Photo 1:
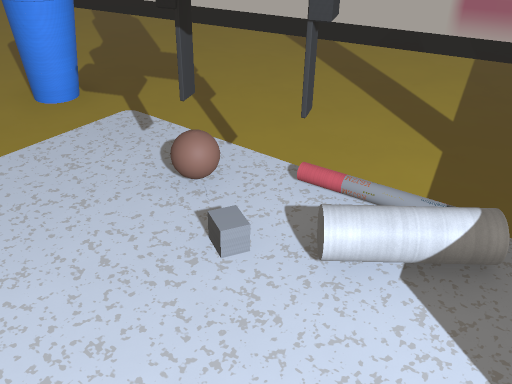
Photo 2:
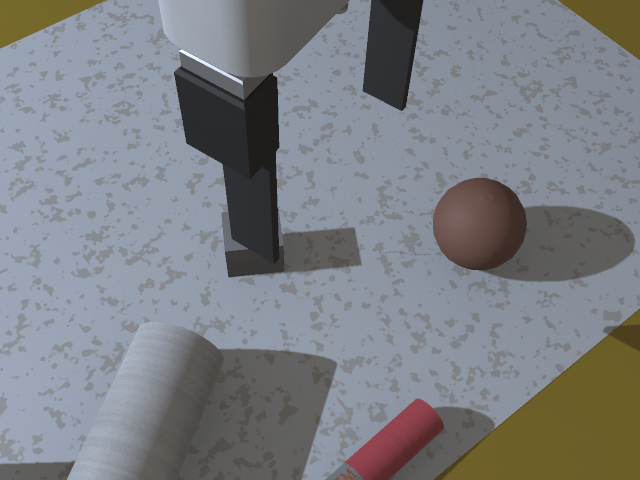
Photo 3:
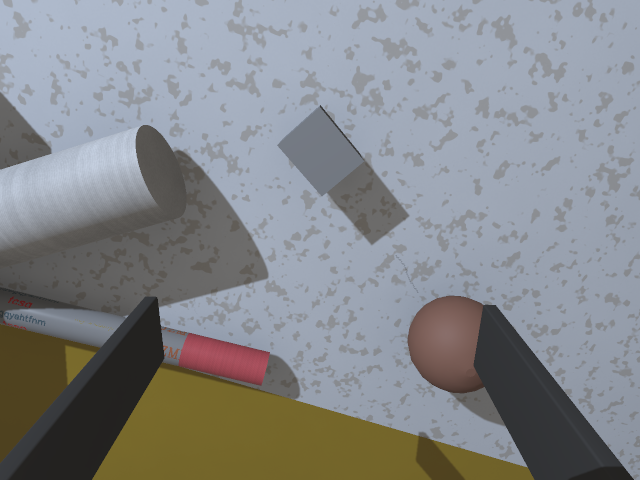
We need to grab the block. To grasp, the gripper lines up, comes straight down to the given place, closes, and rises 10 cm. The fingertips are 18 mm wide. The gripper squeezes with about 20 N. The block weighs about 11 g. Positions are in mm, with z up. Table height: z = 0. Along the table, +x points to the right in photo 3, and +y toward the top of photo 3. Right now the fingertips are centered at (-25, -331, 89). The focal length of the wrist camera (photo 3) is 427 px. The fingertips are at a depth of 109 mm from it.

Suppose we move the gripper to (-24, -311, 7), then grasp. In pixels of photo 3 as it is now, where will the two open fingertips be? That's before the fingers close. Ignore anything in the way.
(228, 183) and (419, 187)

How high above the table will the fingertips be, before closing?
7 mm

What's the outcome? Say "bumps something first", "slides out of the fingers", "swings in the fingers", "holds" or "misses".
slides out of the fingers
